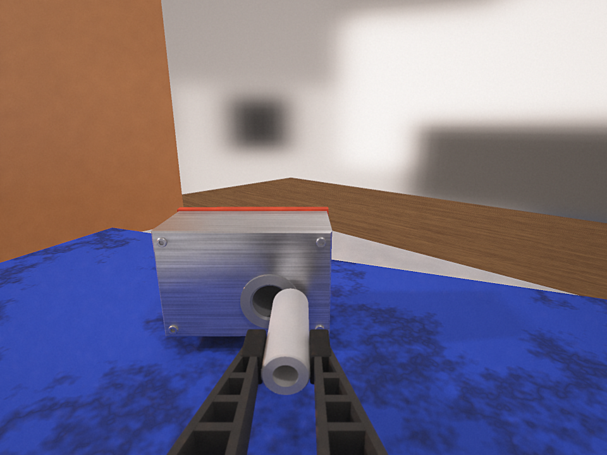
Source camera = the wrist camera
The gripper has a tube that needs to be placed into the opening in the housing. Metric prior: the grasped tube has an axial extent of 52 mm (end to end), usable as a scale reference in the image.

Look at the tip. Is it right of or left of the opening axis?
right
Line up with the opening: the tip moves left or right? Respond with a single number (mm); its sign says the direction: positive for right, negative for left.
-11
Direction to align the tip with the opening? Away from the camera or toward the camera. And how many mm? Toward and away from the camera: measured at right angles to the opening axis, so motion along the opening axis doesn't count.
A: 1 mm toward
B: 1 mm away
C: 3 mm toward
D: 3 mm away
D
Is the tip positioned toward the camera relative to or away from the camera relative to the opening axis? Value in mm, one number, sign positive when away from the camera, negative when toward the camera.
-3
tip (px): (290, 304)
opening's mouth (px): (270, 302)
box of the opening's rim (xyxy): [252, 286, 287, 318]
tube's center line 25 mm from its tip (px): (288, 333)
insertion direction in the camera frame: [0.00, -0.29, 0.96]
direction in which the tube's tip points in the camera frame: [0.00, -0.29, 0.96]
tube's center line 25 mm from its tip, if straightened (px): (288, 333)
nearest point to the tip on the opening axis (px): (269, 306)
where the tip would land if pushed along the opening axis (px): (290, 300)
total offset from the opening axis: 11 mm
